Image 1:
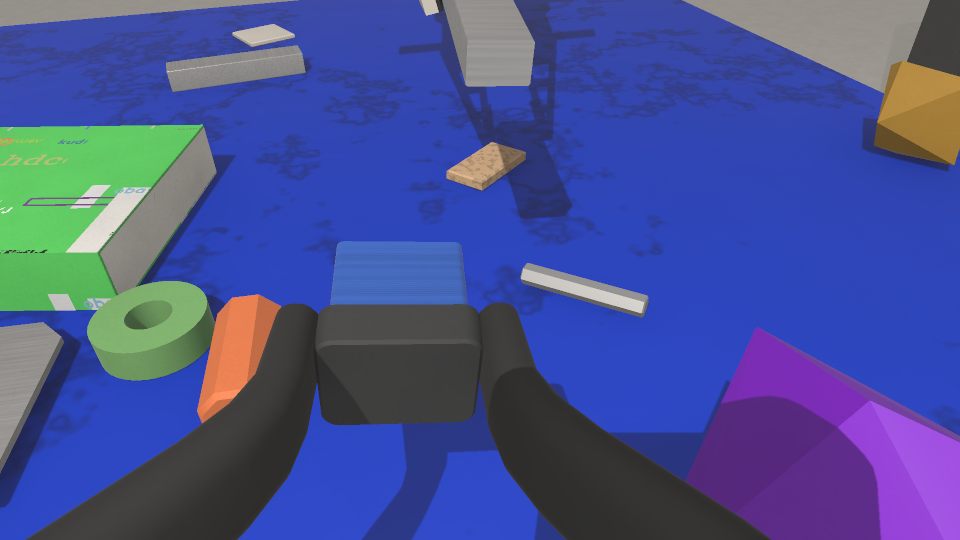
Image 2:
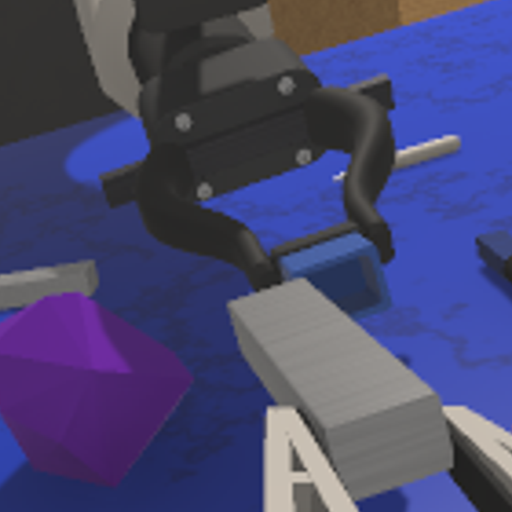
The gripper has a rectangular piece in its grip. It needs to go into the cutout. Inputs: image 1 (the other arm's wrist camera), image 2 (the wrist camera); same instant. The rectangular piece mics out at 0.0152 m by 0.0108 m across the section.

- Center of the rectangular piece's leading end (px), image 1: (499, 63)
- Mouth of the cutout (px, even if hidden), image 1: (399, 278)
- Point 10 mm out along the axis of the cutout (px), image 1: (399, 242)
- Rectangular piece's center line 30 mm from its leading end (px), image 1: (481, 15)
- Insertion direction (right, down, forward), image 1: [0.09, 0.66, -0.74]
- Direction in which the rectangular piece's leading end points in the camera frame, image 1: [0.14, 0.65, -0.75]
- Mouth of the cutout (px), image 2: (342, 290)
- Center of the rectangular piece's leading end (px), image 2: (272, 316)
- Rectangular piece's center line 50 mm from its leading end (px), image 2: (352, 404)
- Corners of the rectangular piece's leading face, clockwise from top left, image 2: (226, 302), (303, 276), (318, 329), (242, 355)
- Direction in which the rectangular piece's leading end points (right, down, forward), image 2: [-0.08, -0.26, 0.96]
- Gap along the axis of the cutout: 54 mm
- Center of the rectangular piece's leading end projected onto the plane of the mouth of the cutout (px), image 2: (232, 257)
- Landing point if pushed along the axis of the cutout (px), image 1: (536, 204)
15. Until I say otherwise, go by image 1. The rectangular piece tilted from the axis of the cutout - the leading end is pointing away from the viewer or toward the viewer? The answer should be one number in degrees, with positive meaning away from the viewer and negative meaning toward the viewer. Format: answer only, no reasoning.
0
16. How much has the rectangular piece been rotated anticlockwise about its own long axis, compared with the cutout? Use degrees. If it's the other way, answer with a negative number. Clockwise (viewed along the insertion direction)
-1
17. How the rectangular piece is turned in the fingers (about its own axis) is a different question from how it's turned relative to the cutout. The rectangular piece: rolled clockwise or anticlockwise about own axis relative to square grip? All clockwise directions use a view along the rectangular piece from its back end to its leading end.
Anticlockwise
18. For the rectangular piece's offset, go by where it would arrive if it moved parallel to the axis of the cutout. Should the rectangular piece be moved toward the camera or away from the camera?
away from the camera
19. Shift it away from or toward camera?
Away
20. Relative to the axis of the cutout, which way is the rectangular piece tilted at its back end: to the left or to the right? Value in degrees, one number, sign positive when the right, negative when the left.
-3
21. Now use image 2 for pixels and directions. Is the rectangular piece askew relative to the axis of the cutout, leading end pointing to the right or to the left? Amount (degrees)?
Left, 3°
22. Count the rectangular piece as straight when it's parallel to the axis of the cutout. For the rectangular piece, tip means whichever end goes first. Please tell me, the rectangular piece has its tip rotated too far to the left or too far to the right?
Too far to the left.
